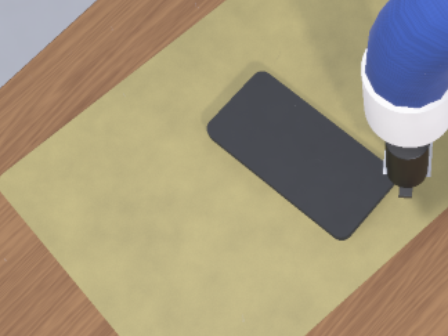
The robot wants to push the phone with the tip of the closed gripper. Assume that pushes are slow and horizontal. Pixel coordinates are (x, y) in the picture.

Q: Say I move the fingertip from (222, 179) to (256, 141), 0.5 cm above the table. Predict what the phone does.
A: It slides, and turns clockwise by about 15° (seen from above).
